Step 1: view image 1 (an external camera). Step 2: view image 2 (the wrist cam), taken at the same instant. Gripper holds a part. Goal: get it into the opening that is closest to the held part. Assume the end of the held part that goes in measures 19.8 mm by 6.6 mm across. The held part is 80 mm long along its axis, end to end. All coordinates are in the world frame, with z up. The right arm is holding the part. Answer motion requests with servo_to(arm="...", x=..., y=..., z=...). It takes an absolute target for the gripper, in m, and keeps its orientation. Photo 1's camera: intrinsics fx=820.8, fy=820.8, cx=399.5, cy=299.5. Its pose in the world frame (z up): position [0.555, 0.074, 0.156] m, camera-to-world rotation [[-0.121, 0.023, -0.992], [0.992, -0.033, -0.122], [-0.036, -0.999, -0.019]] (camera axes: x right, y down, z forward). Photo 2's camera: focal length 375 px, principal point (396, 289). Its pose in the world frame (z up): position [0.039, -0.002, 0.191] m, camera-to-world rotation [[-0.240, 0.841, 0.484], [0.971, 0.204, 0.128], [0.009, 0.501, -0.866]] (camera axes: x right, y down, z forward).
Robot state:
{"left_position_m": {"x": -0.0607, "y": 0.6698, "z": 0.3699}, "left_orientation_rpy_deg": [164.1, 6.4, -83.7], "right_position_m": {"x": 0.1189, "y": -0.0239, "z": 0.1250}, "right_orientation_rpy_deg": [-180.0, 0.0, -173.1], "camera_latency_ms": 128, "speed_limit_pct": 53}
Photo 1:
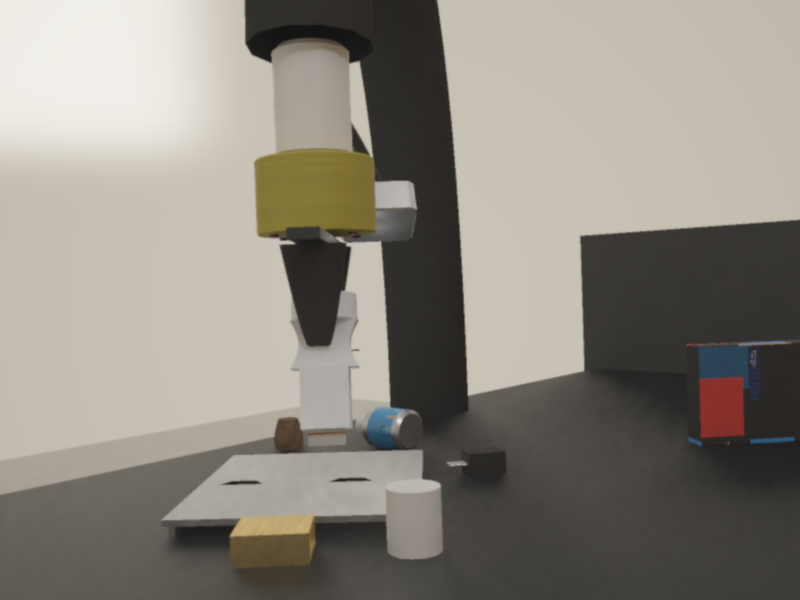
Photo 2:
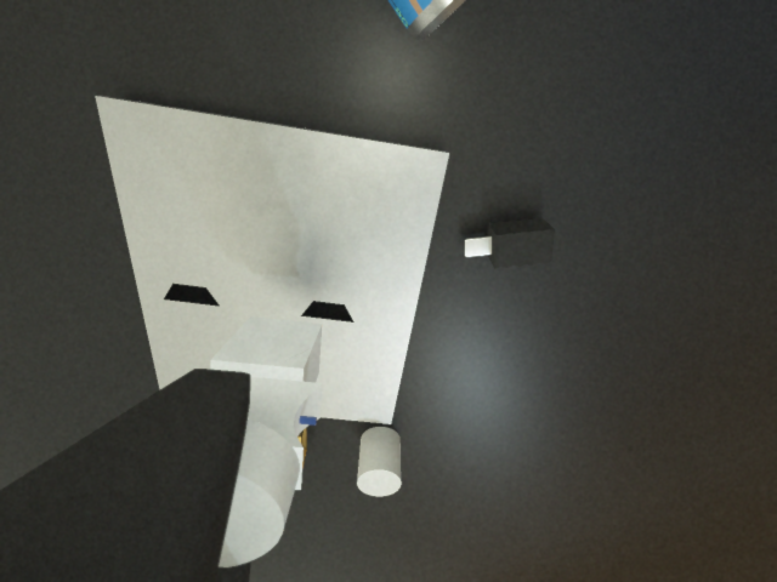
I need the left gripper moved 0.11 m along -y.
servo_to(arm="left", x=-0.0607, y=0.5598, z=0.3699)
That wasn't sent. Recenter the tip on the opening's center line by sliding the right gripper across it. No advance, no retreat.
servo_to(arm="right", x=0.1170, y=-0.0125, z=0.1250)
